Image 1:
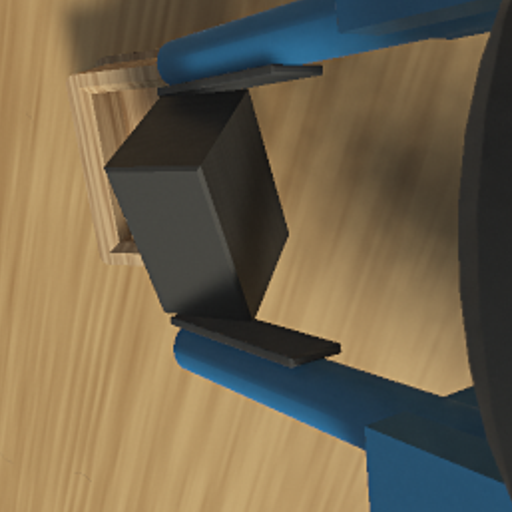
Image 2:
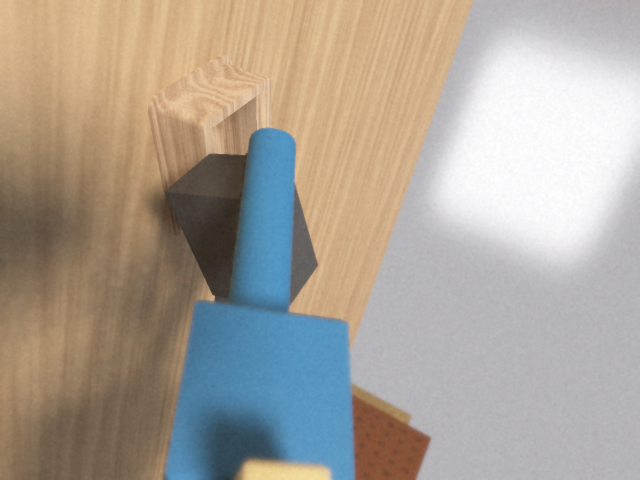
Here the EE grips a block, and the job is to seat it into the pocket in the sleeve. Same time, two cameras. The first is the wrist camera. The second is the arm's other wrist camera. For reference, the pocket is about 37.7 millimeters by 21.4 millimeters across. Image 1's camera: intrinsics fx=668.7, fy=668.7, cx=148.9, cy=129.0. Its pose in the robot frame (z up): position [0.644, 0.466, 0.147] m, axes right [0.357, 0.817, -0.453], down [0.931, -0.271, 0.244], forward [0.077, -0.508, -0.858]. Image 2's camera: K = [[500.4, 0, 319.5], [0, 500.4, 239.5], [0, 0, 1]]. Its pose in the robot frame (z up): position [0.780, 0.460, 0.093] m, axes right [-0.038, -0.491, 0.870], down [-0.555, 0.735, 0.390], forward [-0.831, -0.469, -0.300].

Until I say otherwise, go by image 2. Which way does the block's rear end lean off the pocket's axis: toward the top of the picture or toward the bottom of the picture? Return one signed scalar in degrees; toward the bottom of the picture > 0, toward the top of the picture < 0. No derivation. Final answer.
-14

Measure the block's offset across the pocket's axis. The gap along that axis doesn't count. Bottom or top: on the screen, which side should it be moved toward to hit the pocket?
top

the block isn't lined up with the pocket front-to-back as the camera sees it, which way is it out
forward, toward the camera

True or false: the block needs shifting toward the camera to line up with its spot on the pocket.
False

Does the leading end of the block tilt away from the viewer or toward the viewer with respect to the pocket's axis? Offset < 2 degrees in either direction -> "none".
Away

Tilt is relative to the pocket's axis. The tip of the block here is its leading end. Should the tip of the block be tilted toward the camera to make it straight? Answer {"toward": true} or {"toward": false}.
{"toward": true}
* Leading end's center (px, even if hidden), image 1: (227, 164)
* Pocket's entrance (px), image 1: (139, 170)
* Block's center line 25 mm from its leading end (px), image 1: (181, 245)
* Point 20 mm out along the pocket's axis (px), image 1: (94, 199)
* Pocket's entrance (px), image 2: (243, 167)
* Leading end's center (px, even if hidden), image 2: (209, 226)
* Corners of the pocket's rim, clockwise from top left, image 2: (217, 131), (261, 98), (263, 195), (226, 231)
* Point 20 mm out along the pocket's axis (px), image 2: (298, 190)
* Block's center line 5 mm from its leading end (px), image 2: (223, 228)
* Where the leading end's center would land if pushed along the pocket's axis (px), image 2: (192, 218)
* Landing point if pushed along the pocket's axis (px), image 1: (237, 156)

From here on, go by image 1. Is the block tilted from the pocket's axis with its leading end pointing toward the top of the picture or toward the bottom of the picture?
Up
